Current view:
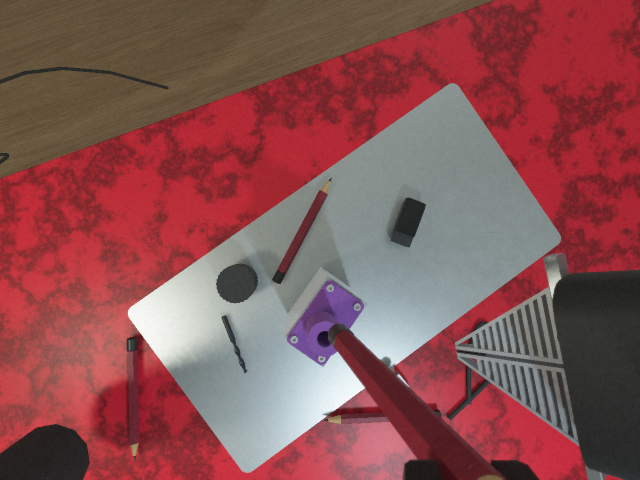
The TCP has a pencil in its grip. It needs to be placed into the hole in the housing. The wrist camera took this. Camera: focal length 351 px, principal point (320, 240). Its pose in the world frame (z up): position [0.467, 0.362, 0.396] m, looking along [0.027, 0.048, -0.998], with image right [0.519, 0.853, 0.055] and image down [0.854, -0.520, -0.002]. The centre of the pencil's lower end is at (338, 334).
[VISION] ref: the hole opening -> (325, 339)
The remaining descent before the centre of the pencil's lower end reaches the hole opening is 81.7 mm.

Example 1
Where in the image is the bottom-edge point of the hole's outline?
(325, 347)

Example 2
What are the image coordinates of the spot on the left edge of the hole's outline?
(317, 339)

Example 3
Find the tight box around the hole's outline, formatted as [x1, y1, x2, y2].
[317, 331, 333, 347]

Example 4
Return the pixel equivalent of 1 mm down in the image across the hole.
1.4

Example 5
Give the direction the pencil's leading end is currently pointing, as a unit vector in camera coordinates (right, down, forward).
[-0.18, 0.00, 0.98]

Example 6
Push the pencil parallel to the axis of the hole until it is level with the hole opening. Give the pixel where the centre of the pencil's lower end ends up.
(326, 304)

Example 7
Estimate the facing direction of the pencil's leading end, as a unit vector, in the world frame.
[-0.07, -0.11, -0.99]

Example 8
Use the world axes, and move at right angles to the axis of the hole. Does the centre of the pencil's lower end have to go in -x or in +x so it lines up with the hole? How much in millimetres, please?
+x, 21.2 mm

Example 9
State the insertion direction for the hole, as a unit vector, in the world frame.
[0.00, 0.00, -1.00]

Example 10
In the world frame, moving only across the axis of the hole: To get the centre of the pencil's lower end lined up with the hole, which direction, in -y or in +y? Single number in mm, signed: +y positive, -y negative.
-13.8

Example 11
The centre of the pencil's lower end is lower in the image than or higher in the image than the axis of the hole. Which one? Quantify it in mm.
higher, 25.3 mm

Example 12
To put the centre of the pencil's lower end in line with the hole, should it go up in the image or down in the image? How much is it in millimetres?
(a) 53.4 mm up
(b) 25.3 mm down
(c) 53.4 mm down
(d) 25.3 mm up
b

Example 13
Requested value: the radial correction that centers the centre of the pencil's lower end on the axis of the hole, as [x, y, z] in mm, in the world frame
[21.2, -13.8, 0.0]

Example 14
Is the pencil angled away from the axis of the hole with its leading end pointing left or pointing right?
left

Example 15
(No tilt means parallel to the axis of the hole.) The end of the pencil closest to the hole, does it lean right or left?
It leans left.
